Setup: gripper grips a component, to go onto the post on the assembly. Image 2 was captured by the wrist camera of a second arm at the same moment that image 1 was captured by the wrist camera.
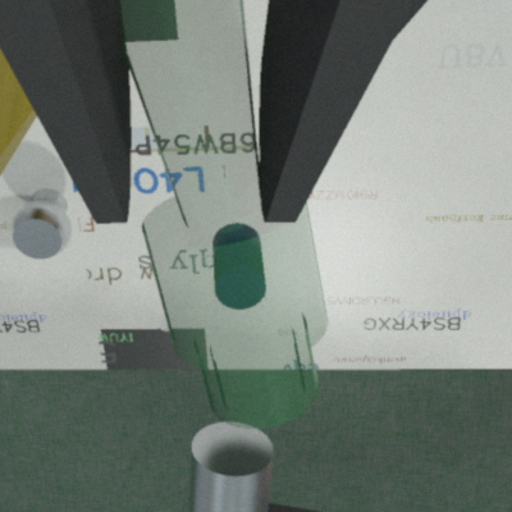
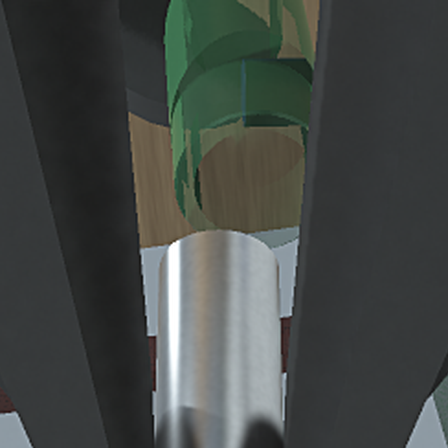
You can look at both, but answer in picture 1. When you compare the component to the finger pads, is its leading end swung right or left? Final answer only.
Right
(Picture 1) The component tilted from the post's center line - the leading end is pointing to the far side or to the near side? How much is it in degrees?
4° to the far side
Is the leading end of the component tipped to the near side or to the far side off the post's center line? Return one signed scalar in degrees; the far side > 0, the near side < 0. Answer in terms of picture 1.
+4
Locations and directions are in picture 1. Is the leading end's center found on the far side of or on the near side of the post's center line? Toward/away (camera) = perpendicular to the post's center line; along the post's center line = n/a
Far side
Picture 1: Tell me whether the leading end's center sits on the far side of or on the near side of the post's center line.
Far side
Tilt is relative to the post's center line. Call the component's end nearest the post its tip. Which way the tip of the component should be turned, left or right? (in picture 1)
It should be turned to the left.
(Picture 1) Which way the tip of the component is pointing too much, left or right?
It points too much to the right.
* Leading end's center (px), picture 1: [263, 391]
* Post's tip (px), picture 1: [232, 448]
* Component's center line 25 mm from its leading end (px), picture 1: [232, 252]
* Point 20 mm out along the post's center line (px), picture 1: [240, 335]
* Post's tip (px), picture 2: [219, 271]
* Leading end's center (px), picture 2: [255, 184]
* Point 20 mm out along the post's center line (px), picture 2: [219, 130]
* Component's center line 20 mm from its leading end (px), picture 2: [242, 87]
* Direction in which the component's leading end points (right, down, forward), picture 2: [0.05, 0.69, -0.72]
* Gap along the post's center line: 8 mm
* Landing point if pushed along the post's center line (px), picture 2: [256, 242]
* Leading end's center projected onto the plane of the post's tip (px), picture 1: [259, 433]
